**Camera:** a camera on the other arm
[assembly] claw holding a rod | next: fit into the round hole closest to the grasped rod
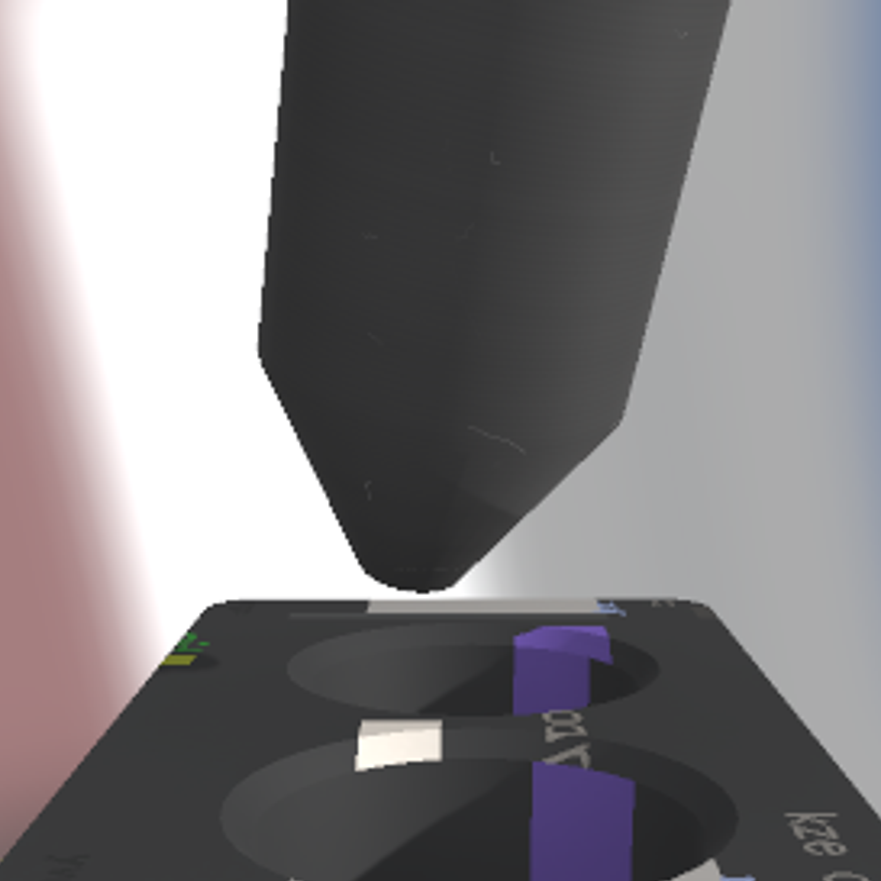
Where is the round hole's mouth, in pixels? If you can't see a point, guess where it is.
(473, 663)
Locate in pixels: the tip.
(409, 565)
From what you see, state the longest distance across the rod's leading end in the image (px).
104
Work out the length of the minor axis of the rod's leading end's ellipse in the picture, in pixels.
50
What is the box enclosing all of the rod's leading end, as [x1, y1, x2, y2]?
[357, 539, 460, 593]
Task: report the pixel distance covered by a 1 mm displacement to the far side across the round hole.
2.5
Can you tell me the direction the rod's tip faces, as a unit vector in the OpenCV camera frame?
[-0.17, 0.78, 0.60]
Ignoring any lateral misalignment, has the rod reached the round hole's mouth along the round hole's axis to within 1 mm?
no
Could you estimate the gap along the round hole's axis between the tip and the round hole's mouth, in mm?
10.7
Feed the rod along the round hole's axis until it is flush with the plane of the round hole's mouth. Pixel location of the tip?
(410, 677)
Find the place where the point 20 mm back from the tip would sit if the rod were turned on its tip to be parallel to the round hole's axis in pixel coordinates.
(407, 339)
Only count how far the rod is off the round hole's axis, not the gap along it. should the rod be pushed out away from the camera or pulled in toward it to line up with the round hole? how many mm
pushed out away from the camera, 5.3 mm
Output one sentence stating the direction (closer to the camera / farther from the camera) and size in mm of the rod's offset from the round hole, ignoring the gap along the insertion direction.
The rod is 5.3 mm closer to the camera.
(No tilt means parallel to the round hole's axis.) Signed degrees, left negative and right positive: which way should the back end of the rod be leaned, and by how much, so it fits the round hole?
-9.7°
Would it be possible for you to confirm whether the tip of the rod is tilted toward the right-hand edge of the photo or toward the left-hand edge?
It is tilted toward the left-hand edge.
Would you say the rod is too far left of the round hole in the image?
Yes
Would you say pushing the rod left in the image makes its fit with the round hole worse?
Yes
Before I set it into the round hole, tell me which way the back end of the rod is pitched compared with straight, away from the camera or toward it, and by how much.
Toward the camera by 18.5°
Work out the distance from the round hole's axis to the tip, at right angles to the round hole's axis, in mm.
8.0
